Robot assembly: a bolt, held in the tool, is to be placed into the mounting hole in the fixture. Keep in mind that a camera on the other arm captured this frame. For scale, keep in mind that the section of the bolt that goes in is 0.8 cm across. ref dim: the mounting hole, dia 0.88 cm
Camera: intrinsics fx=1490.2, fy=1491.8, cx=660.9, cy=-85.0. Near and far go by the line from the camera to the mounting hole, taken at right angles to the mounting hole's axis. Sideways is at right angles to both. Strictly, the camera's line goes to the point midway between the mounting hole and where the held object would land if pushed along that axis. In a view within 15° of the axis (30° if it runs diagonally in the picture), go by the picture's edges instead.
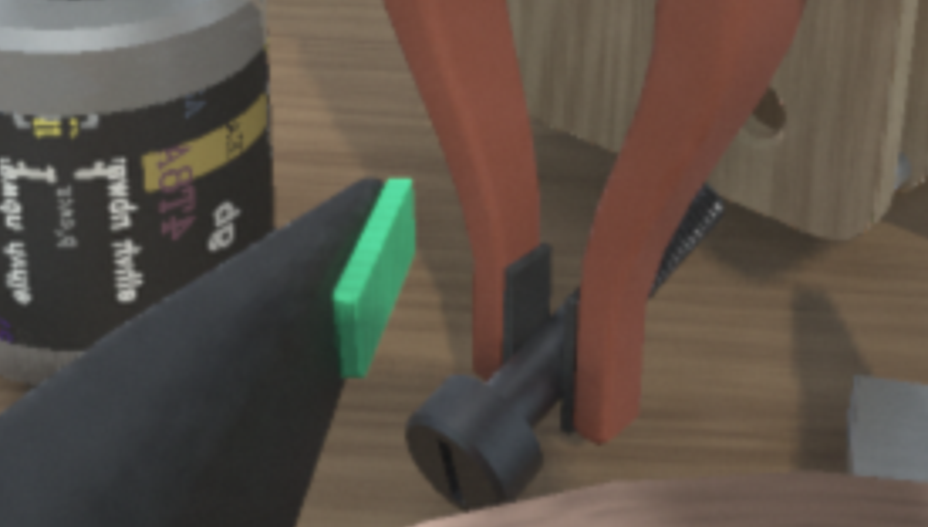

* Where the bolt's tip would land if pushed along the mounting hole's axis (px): (752, 161)
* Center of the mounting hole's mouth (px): (753, 112)
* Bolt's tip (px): (701, 197)
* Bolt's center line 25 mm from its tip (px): (590, 318)
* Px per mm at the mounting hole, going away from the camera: 5.4

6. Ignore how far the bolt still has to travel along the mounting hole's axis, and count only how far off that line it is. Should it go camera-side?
Yes.

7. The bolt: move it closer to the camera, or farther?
Closer

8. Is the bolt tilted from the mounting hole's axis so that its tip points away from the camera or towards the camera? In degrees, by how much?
10 degrees towards

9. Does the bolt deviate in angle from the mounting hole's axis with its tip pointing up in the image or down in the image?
Up

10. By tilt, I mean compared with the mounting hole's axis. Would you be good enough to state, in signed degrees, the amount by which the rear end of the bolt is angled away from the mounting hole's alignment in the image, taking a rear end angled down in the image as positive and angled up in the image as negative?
+10°
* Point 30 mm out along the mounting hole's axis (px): (625, 198)
